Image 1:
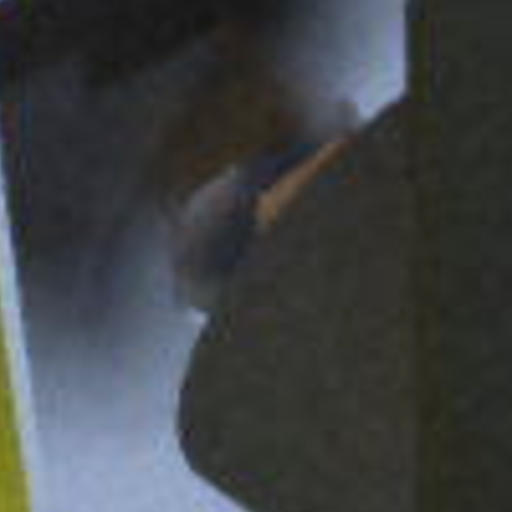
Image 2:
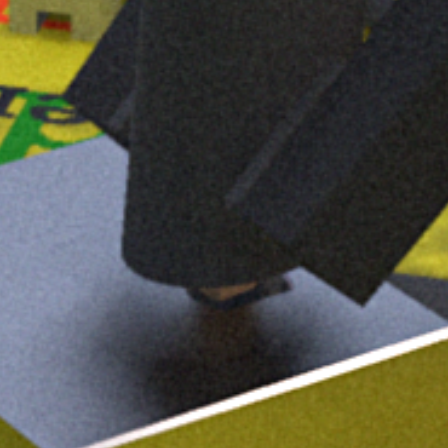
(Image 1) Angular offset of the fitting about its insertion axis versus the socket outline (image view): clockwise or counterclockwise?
counterclockwise

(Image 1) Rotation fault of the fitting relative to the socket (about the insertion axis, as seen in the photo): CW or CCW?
CCW

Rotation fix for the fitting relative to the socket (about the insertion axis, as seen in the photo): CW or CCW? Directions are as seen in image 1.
CW

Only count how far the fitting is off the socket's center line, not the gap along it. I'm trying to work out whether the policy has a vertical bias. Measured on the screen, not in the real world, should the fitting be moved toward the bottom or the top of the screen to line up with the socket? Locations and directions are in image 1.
Bottom

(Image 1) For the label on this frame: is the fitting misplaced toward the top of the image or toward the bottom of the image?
Top

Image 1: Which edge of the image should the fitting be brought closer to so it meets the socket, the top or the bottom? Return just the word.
bottom

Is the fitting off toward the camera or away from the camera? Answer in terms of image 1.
away from the camera

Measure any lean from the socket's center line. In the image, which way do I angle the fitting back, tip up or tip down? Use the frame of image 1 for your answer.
Tip up

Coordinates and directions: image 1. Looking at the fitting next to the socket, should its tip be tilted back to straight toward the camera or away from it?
Its tip should be tilted back toward the camera.

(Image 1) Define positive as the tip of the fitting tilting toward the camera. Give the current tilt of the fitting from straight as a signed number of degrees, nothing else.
-4
